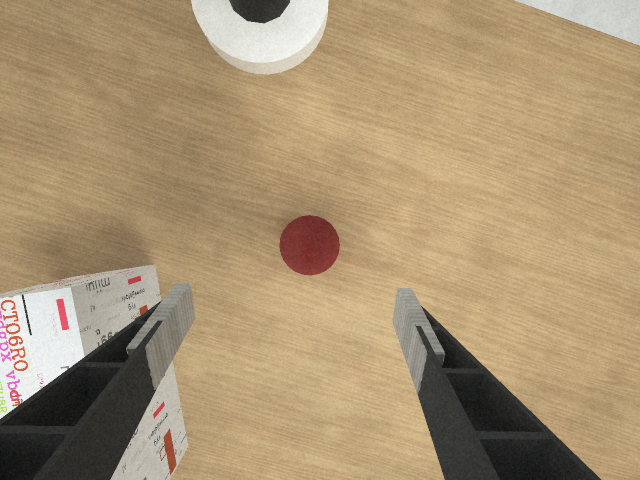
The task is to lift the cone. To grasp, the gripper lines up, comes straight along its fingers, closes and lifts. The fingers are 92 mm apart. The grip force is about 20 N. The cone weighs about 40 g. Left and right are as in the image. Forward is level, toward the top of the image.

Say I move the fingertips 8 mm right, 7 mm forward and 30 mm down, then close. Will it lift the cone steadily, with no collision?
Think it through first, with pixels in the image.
Open fingertips: (227, 275) and (394, 279)
Their height above the table: 60 mm
Way in: clear.
The fingers overlap it by 1 mm from their tips.
They only catch its edge, so the first finger pushes it aside.
Answer: No

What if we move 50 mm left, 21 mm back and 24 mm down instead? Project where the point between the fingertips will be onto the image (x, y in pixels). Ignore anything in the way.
(202, 330)

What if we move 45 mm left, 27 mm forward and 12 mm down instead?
(203, 242)
